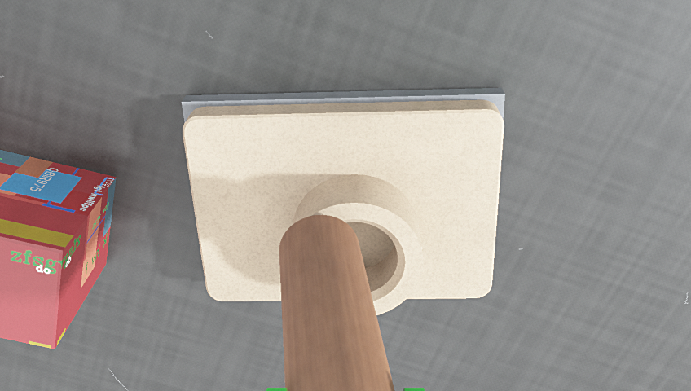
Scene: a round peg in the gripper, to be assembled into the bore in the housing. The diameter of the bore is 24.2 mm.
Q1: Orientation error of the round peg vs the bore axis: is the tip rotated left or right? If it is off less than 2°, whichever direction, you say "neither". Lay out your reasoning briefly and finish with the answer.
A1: Tip at (319, 249)
50 mm back along its center line: (337, 377)
If it were straight, that would be at (304, 379)
The difference has a component of 32.4 px right
At about 4.88 px/mm, that's 32.4 / 4.88 = 6.6 mm
Its tail end leans asin(6.6 / 50) = 8° that way, so its tip points left
Final answer: Left
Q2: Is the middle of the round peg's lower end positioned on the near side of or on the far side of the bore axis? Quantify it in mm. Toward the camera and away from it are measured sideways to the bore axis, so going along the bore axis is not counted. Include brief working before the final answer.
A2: Tip at (319, 249), bore at (354, 263)
Gap along the axis ≈ 5.7 mm
Pushed straight in, it lands at (320, 239)
Its miss has a component of 21.7 px to the near side
Scale that way ≈ 3.06 px/mm
Offset = 21.7 / 3.06 = 7.1 mm
Final answer: 7.1 mm to the near side
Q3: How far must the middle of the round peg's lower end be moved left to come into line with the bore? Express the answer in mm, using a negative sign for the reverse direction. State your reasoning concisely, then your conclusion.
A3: Tip at (319, 249), bore at (354, 263)
Gap along the axis ≈ 5.7 mm
Pushed straight in, it lands at (320, 239)
Its miss has a component of 35.8 px left
Scale that way ≈ 3.6 px/mm
Offset = 35.8 / 3.6 = 9.9 mm
Final answer: -9.9
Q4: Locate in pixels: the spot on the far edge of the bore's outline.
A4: (352, 298)
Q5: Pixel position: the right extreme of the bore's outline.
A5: (397, 265)
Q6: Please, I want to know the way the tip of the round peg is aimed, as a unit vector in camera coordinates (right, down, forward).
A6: [-0.11, -0.46, 0.88]
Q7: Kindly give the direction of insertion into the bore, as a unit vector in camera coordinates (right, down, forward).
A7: [0.03, -0.46, 0.89]
